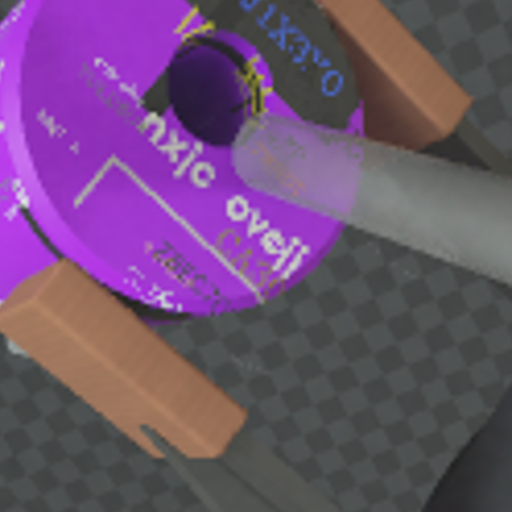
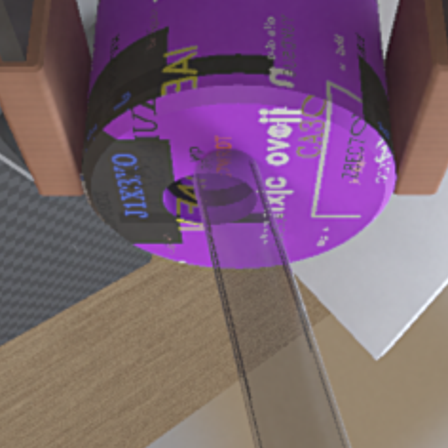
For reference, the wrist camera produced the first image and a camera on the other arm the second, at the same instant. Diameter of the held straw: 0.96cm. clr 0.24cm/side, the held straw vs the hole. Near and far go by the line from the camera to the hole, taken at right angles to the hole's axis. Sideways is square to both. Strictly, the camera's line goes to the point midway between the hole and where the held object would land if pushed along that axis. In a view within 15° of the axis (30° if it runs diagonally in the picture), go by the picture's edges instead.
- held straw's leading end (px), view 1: (266, 152)
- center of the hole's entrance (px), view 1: (221, 89)
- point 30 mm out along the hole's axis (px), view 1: (338, 19)
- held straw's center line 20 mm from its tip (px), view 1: (359, 182)
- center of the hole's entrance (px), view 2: (210, 200)
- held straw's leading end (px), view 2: (226, 177)
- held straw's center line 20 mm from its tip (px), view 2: (253, 273)
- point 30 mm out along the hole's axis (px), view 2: (207, 385)
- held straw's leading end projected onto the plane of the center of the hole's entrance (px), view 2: (226, 166)
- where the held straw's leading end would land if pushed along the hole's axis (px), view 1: (260, 155)
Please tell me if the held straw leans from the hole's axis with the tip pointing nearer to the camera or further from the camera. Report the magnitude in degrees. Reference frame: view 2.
19° further
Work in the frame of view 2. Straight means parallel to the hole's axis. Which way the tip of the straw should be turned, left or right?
It should be turned to the right.
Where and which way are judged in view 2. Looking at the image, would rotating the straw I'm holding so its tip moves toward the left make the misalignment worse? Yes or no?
Yes
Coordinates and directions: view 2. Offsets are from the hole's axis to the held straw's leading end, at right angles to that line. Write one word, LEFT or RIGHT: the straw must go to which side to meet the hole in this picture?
LEFT
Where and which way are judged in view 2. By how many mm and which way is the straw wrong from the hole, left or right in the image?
2.4 mm right
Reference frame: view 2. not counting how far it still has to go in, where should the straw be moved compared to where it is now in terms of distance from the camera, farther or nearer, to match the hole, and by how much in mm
farther, 8.9 mm
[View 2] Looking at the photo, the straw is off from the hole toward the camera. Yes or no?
Yes
